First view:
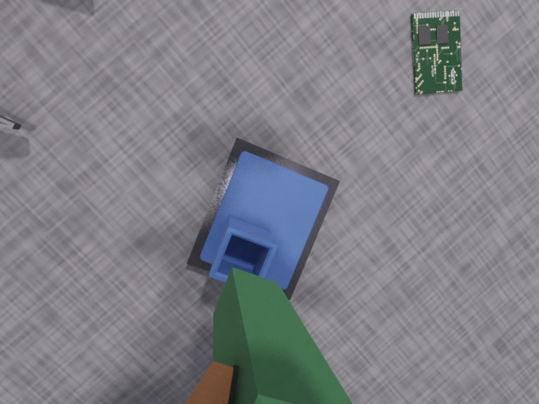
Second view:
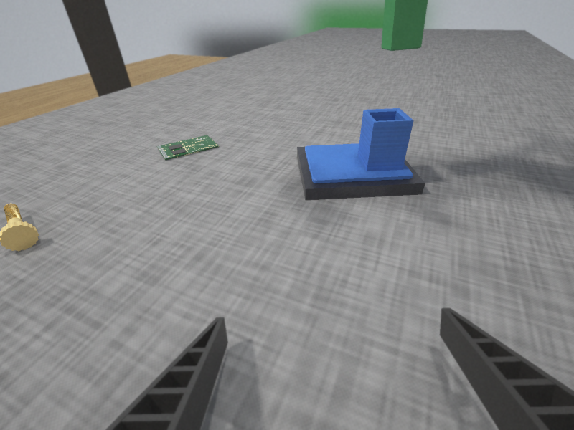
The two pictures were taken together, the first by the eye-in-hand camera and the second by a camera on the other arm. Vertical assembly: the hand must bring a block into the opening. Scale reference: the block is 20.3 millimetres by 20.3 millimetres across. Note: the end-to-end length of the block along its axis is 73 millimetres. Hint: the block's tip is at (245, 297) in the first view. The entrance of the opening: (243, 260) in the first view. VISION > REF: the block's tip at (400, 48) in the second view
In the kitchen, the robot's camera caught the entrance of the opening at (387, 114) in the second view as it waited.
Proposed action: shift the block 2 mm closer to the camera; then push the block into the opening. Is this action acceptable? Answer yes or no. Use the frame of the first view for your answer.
No. Swing the block's rear end 5° left, pivoting on its tip. Then make that move, and push it straight in.
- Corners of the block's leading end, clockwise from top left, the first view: (232, 268), (274, 283), (258, 324), (215, 311)
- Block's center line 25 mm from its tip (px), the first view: (253, 327)
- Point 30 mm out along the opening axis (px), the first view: (244, 280)
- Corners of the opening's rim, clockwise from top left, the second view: (368, 110), (396, 109), (407, 119), (377, 120)
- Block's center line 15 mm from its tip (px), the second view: (403, 23)
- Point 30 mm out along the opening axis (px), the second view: (394, 73)
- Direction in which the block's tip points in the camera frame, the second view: [0.08, 0.84, 0.54]
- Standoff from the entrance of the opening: 45 mm
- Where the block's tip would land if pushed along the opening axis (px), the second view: (388, 114)
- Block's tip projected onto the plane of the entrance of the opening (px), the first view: (243, 263)
